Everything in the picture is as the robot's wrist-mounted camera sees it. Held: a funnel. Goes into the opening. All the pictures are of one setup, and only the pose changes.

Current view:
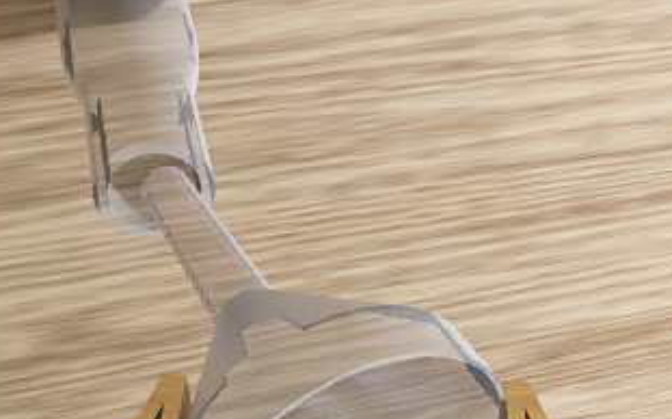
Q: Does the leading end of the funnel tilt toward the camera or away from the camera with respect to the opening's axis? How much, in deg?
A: away, 1°
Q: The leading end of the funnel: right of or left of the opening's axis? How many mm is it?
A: right, 2 mm
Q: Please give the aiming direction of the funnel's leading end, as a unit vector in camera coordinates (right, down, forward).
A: [-0.47, -0.67, 0.57]

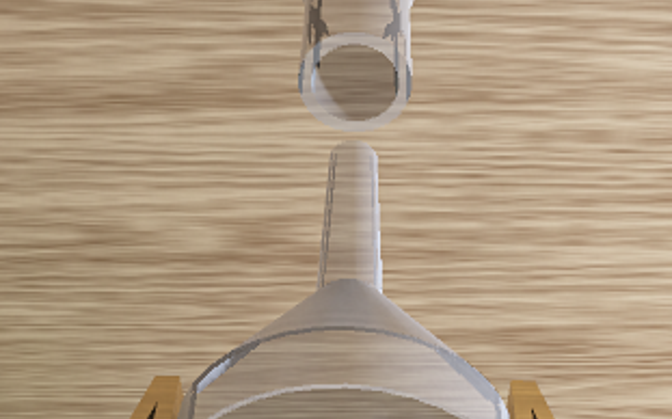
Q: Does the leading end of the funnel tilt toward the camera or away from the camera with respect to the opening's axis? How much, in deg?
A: 0°
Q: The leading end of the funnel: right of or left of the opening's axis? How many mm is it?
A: 0 mm
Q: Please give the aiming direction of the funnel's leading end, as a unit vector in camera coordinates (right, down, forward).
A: [0.01, -0.77, 0.63]
